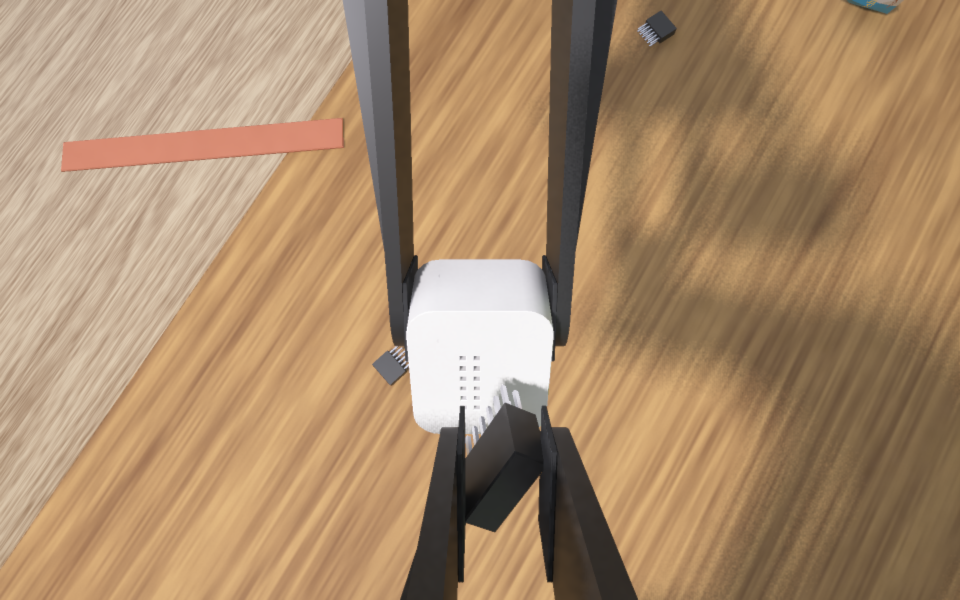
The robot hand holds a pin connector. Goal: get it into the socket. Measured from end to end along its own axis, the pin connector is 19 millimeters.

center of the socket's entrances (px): (470, 384)
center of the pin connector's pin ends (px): (491, 415)
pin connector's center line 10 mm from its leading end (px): (497, 453)
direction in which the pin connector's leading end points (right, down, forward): [-0.10, -0.48, 0.87]
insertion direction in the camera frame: [0.00, -0.60, 0.80]
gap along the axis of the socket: 6 mm
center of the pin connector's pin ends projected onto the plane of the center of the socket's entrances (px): (490, 392)
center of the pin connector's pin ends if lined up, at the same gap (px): (469, 407)
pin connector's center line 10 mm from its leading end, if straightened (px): (491, 459)
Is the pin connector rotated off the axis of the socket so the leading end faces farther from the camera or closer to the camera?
farther
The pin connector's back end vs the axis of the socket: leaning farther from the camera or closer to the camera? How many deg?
8 deg closer
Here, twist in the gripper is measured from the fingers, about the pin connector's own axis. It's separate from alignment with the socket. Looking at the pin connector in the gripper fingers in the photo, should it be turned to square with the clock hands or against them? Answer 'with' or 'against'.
against
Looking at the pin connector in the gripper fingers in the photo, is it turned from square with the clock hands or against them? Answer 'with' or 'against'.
with
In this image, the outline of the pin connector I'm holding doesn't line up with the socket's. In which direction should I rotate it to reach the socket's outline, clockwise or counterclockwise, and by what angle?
Counterclockwise, 30°.
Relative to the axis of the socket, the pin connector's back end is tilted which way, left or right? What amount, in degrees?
5 deg right
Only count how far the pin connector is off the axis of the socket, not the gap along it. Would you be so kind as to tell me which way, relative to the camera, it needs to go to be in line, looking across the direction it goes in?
Toward the camera
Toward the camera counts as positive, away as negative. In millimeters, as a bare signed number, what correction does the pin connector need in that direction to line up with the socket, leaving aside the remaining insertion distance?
2
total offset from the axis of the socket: 4 mm
